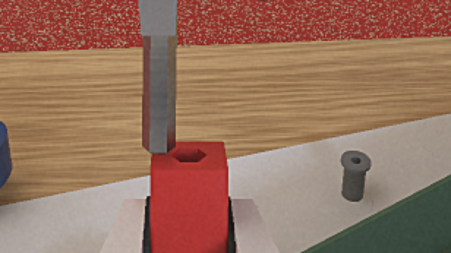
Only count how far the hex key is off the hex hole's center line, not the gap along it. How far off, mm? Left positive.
7 mm

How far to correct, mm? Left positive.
-7 mm

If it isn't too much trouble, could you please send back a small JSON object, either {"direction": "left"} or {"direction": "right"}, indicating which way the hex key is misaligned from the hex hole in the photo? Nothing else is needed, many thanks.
{"direction": "left"}
